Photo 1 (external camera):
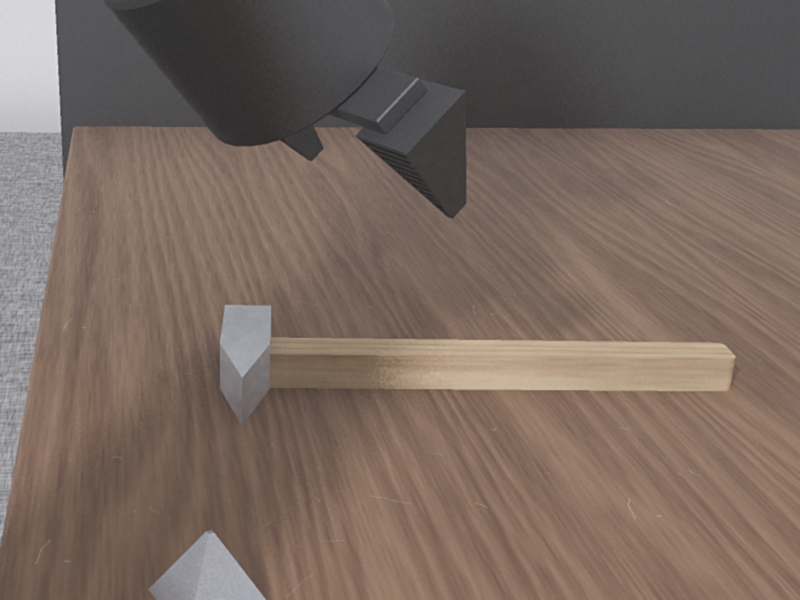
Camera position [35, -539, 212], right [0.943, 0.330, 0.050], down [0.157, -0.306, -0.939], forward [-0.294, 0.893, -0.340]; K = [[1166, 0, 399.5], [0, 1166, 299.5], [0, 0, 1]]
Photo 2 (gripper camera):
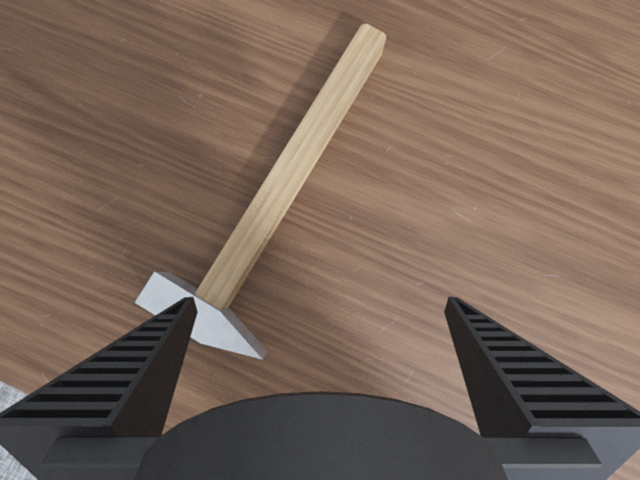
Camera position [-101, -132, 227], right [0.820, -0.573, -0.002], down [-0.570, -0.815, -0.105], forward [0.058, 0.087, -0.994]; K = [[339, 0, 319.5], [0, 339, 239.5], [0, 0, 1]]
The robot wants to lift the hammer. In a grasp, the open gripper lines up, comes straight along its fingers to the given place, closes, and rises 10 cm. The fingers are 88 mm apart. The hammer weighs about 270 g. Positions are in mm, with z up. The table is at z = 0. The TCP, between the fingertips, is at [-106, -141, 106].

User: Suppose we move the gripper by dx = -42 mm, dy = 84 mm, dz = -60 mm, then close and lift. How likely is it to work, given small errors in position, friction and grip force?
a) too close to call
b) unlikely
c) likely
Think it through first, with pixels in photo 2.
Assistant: Open fingertips: [86, 211] and [249, 211]
Their height above the table: 47 mm
Way in: clear.
Between the pads: nothing. They close 38 mm to the side of it.
Answer: b

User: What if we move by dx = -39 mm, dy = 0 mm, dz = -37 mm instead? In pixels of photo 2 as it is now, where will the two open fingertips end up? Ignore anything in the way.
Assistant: [153, 347] and [347, 347]

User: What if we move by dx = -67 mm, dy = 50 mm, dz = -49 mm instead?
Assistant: [65, 291] and [241, 291]

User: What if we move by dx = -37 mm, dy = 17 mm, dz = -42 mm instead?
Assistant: [143, 312] and [329, 312]

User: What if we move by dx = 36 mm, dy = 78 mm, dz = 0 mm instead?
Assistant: [162, 77] and [395, 76]

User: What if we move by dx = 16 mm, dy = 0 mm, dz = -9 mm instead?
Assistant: [240, 277] and [471, 277]

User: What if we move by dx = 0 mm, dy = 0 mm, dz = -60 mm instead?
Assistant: [237, 294] and [404, 294]

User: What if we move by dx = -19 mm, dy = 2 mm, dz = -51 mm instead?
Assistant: [199, 314] and [375, 314]

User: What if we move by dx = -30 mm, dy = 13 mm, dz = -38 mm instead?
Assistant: [156, 311] and [347, 312]
